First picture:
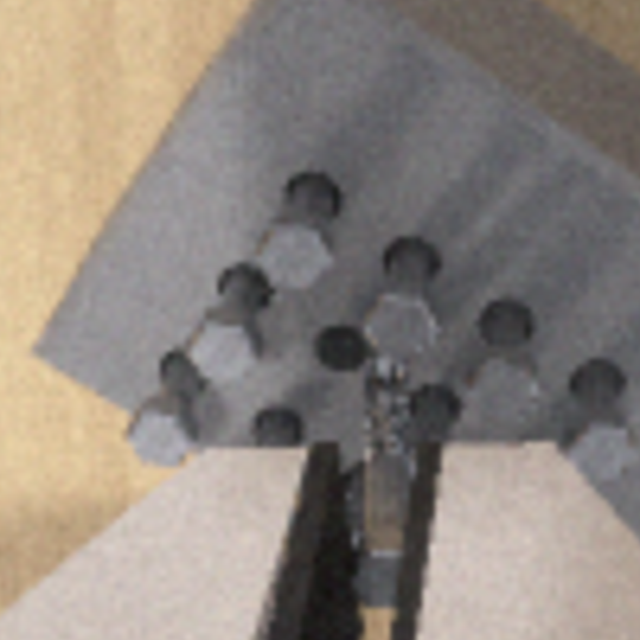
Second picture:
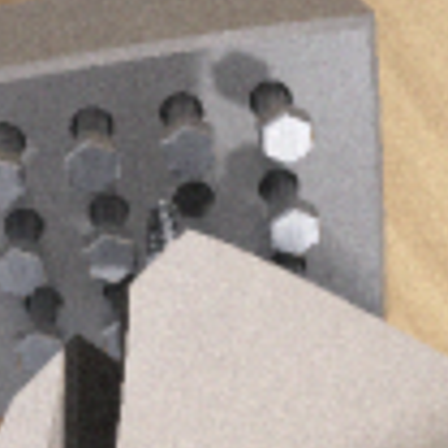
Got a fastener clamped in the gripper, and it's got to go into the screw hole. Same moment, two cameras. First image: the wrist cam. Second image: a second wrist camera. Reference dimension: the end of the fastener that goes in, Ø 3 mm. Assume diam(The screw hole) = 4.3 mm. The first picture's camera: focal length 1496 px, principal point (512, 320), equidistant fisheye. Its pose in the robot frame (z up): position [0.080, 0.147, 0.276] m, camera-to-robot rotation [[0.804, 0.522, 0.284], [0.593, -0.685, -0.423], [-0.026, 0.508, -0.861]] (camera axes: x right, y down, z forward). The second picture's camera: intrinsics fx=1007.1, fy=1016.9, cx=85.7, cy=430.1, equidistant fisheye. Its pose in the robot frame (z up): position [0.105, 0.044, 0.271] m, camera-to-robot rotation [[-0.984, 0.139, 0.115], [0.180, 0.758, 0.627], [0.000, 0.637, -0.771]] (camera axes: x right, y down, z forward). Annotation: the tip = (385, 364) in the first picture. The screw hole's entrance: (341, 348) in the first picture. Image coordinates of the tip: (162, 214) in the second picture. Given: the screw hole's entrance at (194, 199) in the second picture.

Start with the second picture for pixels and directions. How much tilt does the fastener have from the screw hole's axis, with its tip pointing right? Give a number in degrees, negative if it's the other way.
5

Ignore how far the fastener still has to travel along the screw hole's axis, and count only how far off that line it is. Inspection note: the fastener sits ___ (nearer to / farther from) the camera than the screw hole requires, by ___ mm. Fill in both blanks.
Farther from, 0.9 mm
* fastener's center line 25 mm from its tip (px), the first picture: (388, 577)
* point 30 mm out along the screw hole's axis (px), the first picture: (281, 612)
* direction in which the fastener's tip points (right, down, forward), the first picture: [-0.08, -0.50, 0.86]
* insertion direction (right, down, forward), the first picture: [0.03, -0.51, 0.86]
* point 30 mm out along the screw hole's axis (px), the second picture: (229, 380)
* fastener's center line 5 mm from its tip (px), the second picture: (161, 242)
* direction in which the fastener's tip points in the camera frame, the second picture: [0.07, -0.69, 0.72]
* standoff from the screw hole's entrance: 0.3 mm
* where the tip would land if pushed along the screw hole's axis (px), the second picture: (162, 213)
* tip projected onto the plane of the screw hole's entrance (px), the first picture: (385, 362)

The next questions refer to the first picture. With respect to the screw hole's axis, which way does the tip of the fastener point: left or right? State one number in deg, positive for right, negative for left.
-6
